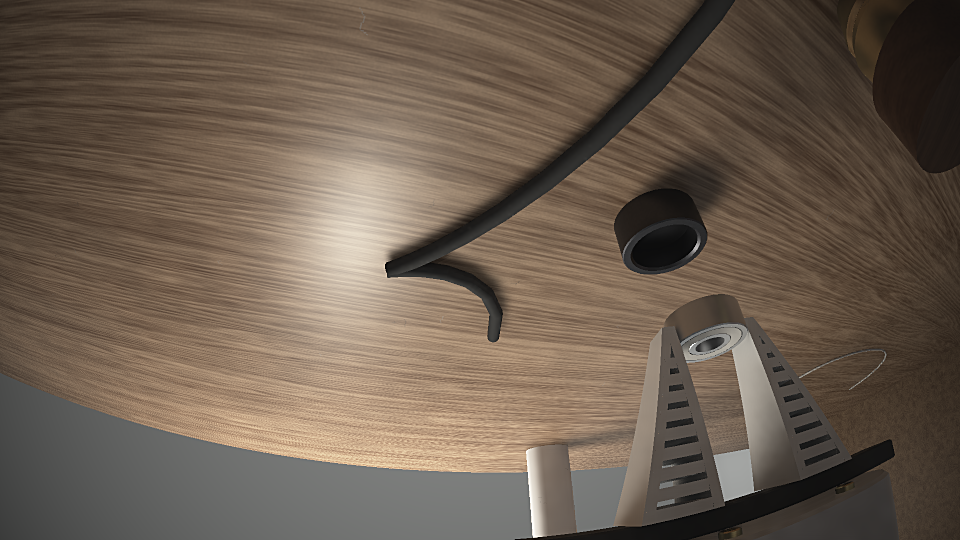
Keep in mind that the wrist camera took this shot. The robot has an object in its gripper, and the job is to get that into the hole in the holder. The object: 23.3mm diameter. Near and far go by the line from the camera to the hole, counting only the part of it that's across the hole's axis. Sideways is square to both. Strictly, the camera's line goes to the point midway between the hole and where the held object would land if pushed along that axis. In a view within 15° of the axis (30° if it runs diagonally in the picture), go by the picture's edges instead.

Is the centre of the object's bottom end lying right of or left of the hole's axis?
Right
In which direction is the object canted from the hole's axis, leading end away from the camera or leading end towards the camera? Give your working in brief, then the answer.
If it were straight, the object would be seen about 67° from end-on
It's seen about 65° from end-on
Its rear end leans 67 - 65 = 2° towards the camera, so its leading end points away from the camera
Answer: Away
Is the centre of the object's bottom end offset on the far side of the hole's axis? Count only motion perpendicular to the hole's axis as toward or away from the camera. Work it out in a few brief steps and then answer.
Leading end at (701, 316), hole at (666, 249)
Gap along the axis ≈ 29.6 mm
Pushed straight in, it lands at (673, 236)
Its miss has a component of 9.6 px towards the camera
Scale that way ≈ 1.69 px/mm
Offset = 9.6 / 1.69 = 5.7 mm
Answer: No
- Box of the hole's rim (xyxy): [633, 226, 698, 269]
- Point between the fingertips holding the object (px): (703, 329)
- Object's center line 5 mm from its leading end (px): (706, 332)
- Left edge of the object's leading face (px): (664, 330)
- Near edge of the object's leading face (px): (696, 299)
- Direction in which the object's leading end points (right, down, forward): [-0.02, -0.80, 0.60]
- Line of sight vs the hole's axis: 57°
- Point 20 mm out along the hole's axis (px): (683, 300)
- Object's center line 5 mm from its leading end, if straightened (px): (706, 332)
